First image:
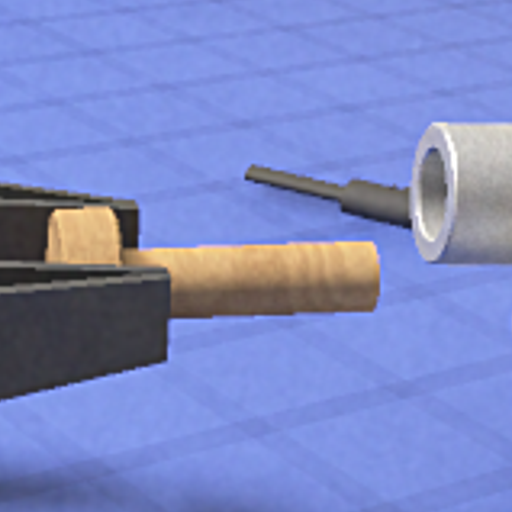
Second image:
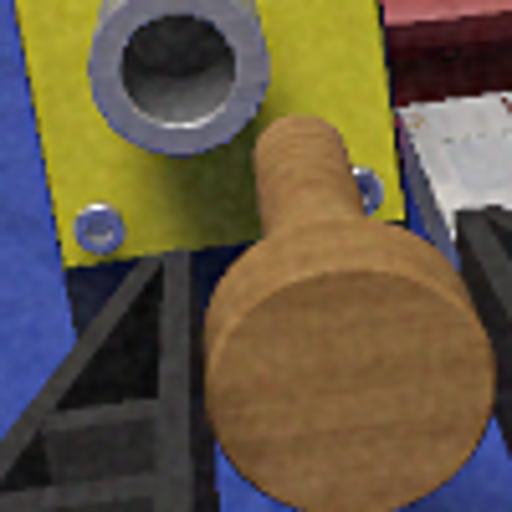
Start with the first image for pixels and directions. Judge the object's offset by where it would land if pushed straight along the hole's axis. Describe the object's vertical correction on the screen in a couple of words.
Move it up
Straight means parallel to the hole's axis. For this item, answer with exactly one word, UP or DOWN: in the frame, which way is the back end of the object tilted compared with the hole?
DOWN
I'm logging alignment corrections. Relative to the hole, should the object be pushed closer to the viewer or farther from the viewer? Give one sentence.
It should be pushed farther from the viewer.
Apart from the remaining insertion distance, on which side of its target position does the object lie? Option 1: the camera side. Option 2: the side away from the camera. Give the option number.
1
